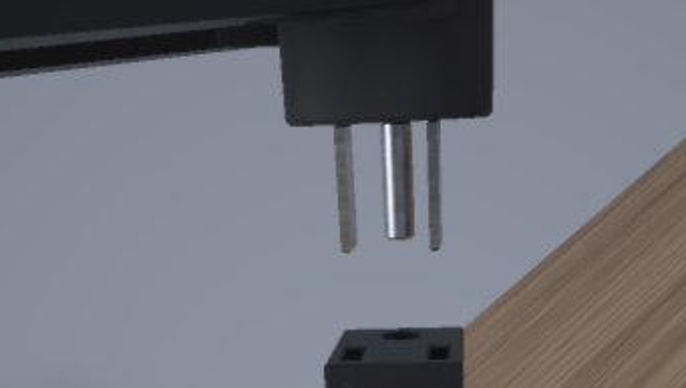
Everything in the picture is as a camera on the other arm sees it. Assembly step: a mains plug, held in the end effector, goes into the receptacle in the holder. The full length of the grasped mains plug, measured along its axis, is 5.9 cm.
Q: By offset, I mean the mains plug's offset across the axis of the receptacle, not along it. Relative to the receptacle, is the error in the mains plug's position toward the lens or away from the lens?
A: Away from the lens
